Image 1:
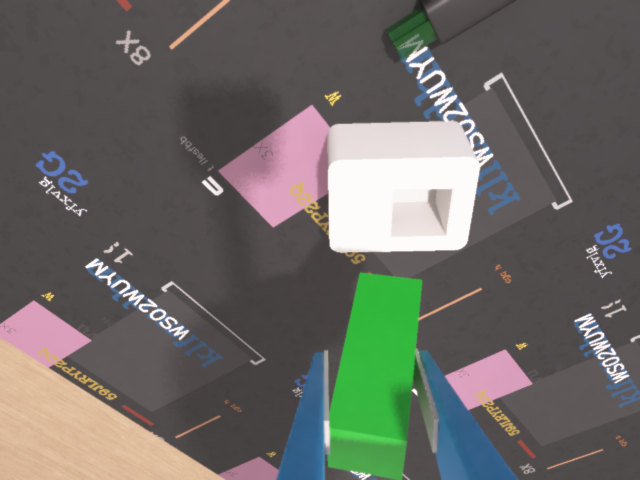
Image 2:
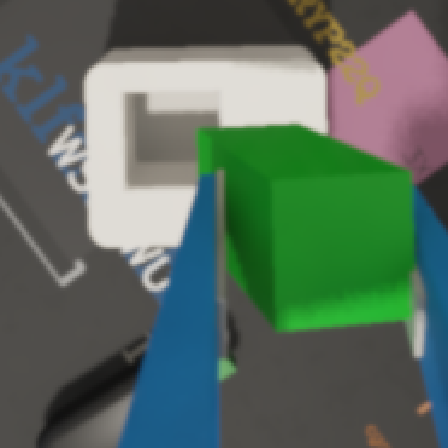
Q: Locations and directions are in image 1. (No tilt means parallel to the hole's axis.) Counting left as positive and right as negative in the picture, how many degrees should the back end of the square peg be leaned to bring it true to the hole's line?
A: -12°
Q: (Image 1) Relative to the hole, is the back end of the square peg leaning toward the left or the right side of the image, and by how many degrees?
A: Toward the left side, 12 degrees
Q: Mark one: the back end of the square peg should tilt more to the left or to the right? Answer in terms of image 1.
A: right
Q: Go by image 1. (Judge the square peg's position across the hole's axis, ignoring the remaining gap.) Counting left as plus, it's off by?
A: 18 mm
